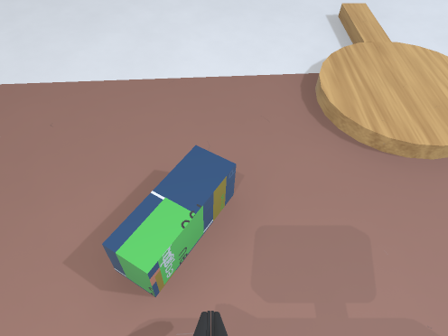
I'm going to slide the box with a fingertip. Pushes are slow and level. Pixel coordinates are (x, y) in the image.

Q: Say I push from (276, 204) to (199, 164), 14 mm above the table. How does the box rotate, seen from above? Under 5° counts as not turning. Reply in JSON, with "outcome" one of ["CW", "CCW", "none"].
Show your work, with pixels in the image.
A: In the image, it goes mostly left.
The center of mass is at (177, 215).
The push's line passes above the center of mass.
Pushing left, above the center of mass, turns it counterclockwise.
Answer: {"outcome": "CCW"}
